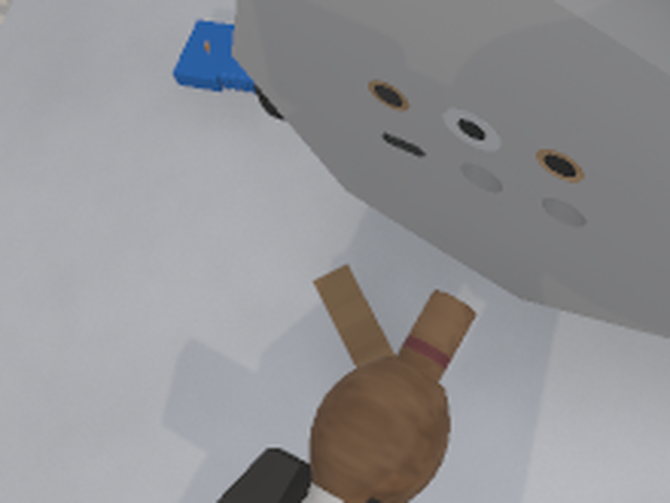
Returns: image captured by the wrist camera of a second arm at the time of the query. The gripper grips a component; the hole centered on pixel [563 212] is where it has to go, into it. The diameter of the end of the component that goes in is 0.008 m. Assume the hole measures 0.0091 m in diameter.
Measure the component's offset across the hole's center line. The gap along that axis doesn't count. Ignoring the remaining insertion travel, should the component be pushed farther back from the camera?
Yes.
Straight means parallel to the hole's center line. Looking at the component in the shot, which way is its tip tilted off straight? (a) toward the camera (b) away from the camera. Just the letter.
a
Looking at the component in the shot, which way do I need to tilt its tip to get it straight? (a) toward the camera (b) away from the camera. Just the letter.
b
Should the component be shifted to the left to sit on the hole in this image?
No
